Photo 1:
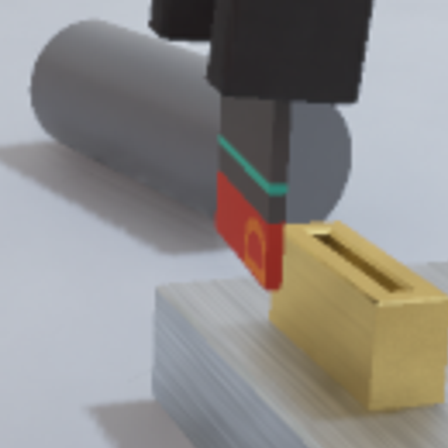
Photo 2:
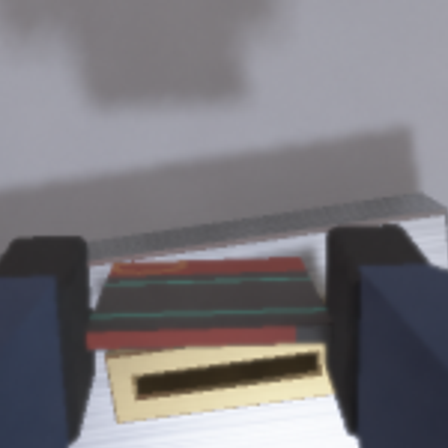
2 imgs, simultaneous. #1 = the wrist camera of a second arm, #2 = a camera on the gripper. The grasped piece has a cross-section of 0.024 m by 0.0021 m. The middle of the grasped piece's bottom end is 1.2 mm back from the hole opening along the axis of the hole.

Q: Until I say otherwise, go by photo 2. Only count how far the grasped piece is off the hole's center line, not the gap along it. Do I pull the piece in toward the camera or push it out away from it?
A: Push it out away from the camera, 15.3 mm.
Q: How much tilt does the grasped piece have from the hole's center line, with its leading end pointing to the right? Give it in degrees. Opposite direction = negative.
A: 0
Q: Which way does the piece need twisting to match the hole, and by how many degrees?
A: Counterclockwise, 7°
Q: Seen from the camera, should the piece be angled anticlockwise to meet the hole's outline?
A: Yes
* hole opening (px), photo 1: (358, 258)
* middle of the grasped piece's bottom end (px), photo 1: (246, 259)
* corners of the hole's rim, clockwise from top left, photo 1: (310, 230), (327, 229), (411, 288), (391, 290)
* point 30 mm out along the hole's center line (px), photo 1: (374, 24)
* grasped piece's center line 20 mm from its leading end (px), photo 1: (254, 102)
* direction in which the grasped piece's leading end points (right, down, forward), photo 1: [-0.01, 0.95, 0.31]
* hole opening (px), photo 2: (226, 375)
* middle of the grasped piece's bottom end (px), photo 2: (206, 267)
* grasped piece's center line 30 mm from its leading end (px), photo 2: (208, 332)
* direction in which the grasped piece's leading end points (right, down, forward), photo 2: [0.05, -0.25, 0.97]
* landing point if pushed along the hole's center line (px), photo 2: (206, 265)
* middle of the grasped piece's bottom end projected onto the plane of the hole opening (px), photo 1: (246, 268)
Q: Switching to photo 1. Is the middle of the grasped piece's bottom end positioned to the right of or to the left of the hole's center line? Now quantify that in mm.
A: left, 13.9 mm
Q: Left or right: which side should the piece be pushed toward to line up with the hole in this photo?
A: right
